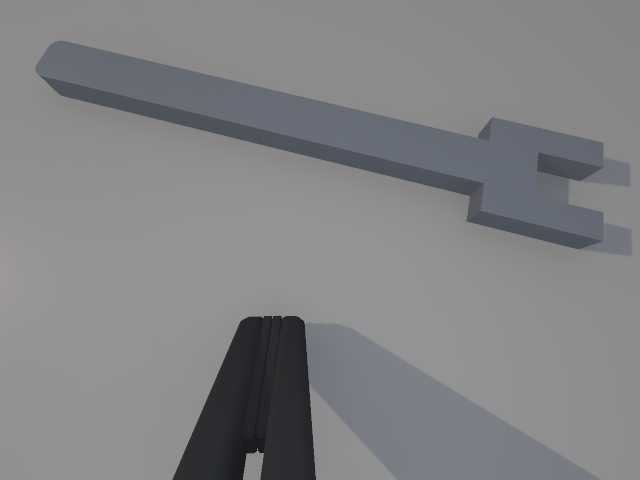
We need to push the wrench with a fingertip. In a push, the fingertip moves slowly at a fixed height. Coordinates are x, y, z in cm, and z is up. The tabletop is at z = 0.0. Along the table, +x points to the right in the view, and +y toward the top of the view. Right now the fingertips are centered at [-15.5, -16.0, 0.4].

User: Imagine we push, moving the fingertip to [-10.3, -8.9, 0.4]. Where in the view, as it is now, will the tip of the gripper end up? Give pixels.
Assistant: [444, 96]

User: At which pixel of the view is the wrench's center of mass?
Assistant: [333, 134]

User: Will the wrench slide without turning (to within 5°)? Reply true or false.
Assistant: false

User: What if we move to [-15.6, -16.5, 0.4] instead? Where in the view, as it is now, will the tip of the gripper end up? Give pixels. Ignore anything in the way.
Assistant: [270, 347]
